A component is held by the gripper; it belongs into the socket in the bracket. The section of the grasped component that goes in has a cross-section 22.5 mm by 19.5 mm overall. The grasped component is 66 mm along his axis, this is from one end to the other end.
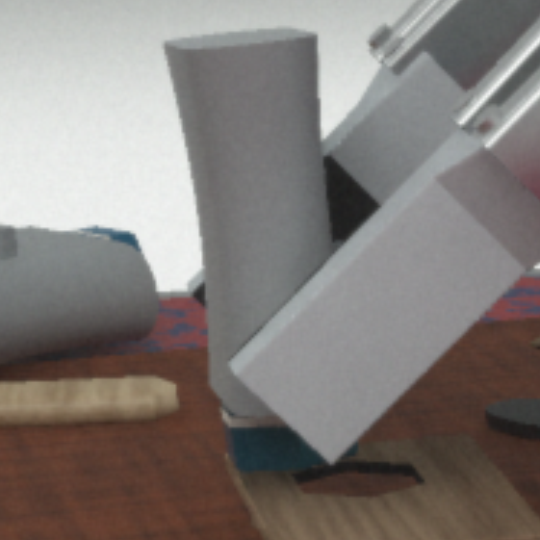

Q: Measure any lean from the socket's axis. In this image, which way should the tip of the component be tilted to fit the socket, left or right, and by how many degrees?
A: Left, 5 degrees
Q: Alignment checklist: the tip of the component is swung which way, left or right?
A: right
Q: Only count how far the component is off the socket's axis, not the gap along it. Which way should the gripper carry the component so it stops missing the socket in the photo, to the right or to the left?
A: It should carry it to the right.
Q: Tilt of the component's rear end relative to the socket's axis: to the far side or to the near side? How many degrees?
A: 5° to the far side
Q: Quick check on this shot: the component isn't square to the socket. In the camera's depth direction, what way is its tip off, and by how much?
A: Toward the camera, 5°
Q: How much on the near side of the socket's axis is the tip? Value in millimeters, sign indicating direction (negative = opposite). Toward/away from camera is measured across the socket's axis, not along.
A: +0.1
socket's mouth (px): [358, 478]
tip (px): [293, 458]
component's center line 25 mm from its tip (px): [272, 301]
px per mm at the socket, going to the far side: 1.7
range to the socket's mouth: 47.6 cm
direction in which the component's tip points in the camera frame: [0.10, 0.96, 0.26]
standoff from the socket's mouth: 3.8 mm
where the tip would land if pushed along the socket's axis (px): [294, 481]
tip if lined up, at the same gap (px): [357, 455]
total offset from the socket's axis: 10.1 mm
